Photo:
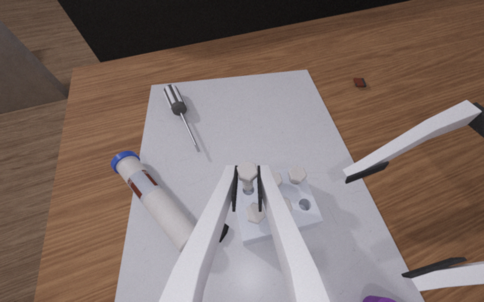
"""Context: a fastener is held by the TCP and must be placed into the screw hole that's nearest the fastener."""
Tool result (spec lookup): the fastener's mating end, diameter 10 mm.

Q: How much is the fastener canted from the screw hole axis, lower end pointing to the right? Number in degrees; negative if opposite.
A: 0
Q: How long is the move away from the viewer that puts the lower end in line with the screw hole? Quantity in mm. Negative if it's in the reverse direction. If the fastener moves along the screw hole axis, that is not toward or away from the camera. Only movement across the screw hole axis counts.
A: 0.4
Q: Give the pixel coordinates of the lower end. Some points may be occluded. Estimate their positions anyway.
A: (247, 185)
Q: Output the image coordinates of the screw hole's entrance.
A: (248, 189)
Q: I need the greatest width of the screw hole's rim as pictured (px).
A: 12
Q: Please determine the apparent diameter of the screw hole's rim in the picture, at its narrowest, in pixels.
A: 11
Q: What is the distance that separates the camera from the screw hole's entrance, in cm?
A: 19.9 cm
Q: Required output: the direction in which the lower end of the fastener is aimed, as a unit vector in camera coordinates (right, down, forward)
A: [0.00, 0.54, 0.84]
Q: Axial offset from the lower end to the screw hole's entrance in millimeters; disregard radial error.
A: Unclear from this far: roughly 0 to 21 mm. A closer look would settle it.
